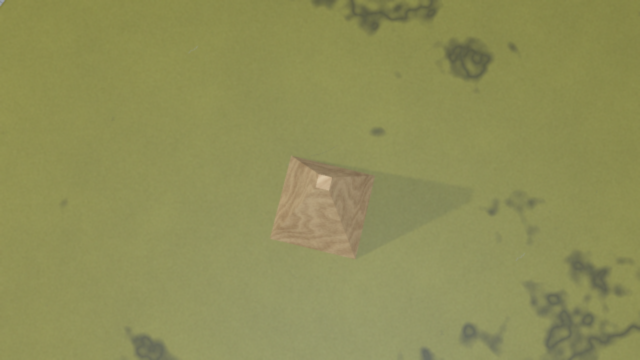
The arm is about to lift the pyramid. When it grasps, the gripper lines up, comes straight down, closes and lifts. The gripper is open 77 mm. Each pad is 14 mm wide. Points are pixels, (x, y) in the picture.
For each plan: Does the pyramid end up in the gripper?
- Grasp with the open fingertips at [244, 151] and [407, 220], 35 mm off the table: Yes
